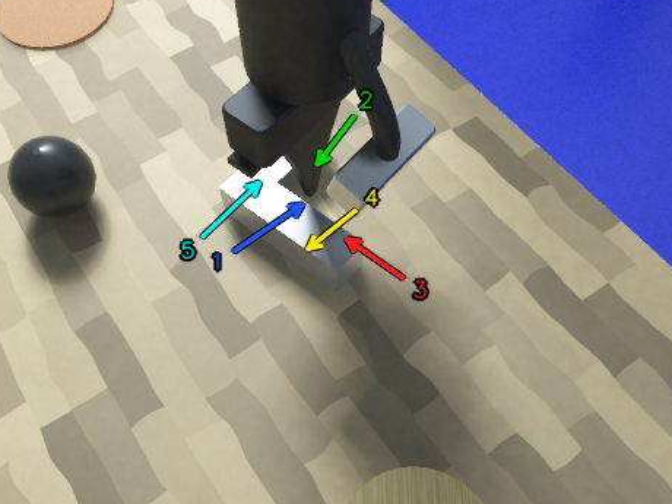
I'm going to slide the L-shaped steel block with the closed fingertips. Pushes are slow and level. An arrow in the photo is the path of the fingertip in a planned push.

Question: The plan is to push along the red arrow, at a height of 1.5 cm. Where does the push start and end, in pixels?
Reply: From (402, 277) to (347, 239)

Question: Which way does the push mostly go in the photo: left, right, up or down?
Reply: left

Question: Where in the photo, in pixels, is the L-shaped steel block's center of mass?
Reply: (290, 200)

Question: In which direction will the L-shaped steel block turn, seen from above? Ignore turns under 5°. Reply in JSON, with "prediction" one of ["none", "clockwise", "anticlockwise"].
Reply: {"prediction": "none"}
